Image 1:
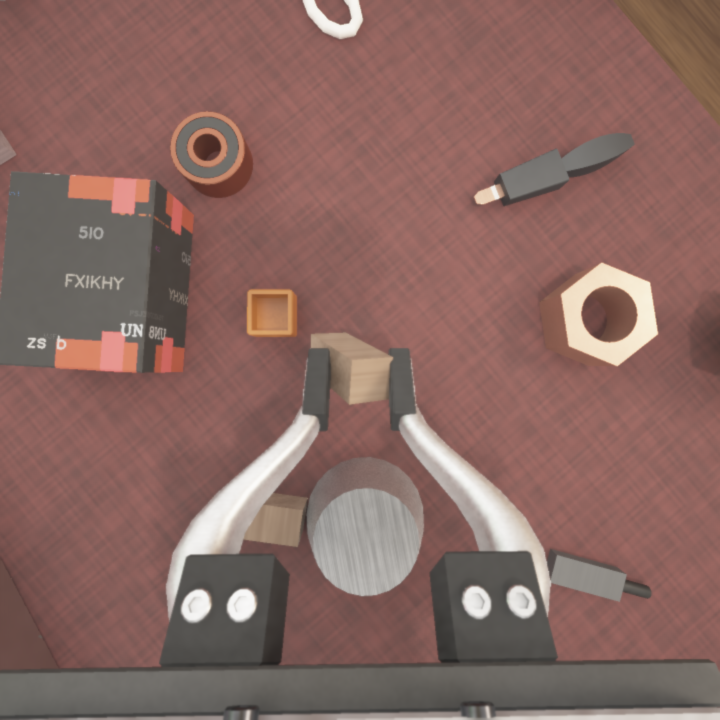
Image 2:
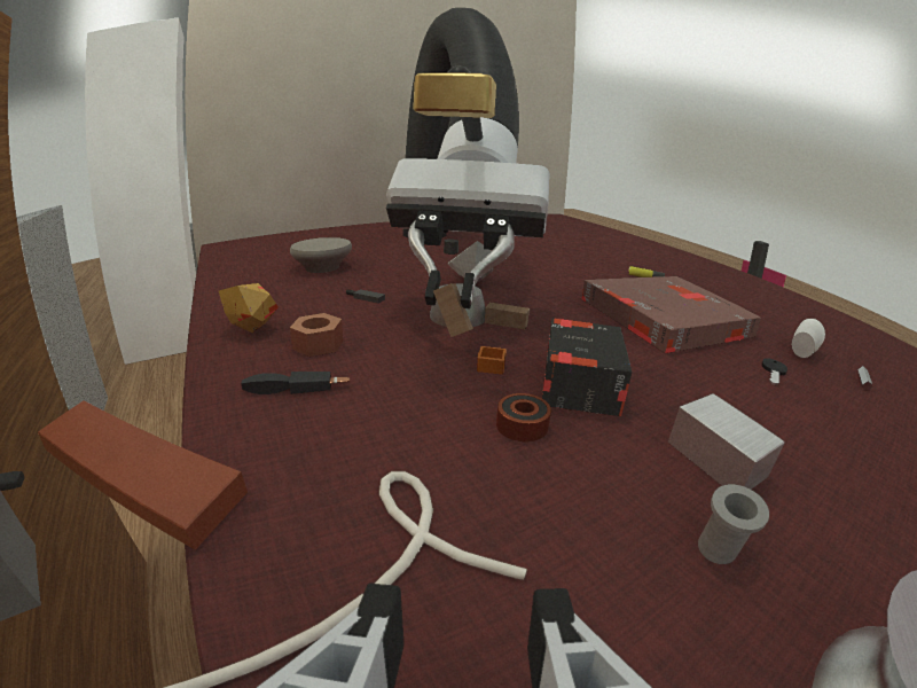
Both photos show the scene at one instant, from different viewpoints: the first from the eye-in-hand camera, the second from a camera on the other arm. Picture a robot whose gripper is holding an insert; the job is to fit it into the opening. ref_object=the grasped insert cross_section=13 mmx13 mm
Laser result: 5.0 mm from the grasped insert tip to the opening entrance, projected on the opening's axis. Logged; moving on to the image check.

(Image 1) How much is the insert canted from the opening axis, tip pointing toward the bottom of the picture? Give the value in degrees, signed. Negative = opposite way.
-17
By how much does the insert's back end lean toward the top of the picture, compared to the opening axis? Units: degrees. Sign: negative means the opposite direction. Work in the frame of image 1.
-17
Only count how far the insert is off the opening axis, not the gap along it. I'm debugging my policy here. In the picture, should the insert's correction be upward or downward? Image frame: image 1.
Upward
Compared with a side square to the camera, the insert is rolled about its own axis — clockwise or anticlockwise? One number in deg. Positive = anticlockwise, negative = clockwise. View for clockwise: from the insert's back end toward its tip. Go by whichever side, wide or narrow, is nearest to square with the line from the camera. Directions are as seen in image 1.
35
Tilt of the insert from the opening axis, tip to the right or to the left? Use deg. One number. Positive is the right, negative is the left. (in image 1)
-27
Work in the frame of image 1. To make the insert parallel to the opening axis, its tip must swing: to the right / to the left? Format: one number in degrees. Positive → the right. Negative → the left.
27
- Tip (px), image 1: (327, 351)
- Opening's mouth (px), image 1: (269, 312)
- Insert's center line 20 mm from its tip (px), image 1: (352, 367)
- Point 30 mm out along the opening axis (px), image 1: (245, 297)
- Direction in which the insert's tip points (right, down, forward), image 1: [-0.46, -0.27, 0.85]
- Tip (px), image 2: (462, 332)
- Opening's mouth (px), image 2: (492, 352)
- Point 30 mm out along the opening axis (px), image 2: (495, 308)
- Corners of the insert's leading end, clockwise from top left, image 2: (451, 337), (455, 335), (473, 328), (469, 330)
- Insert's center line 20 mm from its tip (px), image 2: (451, 304)
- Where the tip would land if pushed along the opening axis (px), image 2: (461, 339)
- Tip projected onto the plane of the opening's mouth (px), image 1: (329, 351)
